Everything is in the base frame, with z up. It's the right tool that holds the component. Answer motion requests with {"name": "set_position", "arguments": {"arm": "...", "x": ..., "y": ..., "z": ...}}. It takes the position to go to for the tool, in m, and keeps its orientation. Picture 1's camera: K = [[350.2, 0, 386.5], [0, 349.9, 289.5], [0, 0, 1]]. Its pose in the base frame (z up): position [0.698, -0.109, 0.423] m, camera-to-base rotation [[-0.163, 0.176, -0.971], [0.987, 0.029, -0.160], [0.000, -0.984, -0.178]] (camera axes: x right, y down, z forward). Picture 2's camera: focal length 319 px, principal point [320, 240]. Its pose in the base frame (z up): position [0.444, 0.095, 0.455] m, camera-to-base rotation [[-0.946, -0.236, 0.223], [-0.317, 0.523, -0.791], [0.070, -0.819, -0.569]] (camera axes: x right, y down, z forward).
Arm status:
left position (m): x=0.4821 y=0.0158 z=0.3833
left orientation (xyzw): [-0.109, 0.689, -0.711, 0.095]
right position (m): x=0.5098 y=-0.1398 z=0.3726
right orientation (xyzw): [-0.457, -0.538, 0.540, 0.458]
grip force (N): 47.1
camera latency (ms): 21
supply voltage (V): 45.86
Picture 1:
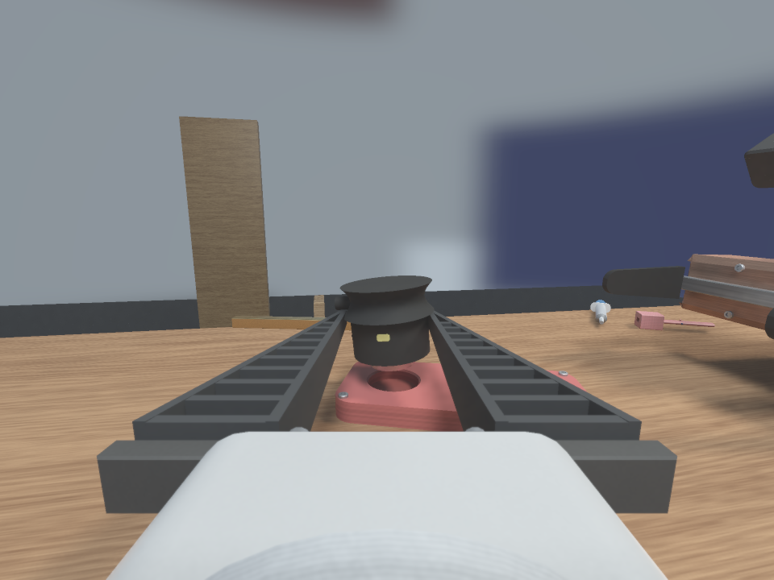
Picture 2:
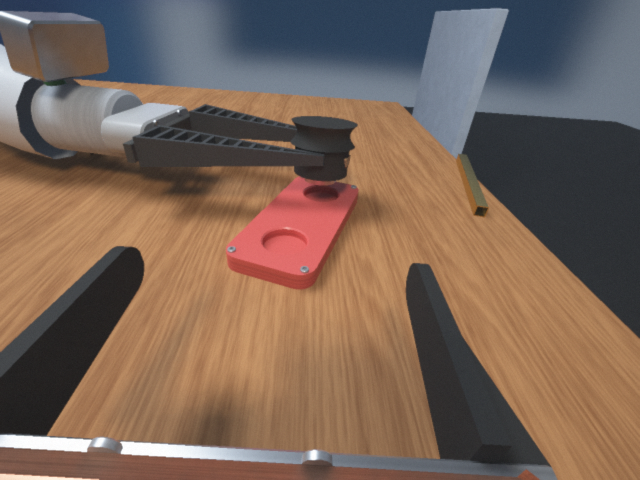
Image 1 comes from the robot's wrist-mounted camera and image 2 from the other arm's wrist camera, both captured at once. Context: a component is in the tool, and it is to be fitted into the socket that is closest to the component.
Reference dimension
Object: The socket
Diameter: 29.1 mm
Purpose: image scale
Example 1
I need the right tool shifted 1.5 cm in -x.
{"name": "set_position", "arguments": {"arm": "right", "x": 0.4948, "y": -0.1398, "z": 0.3726}}
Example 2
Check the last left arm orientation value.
[-0.109, 0.689, -0.711, 0.095]
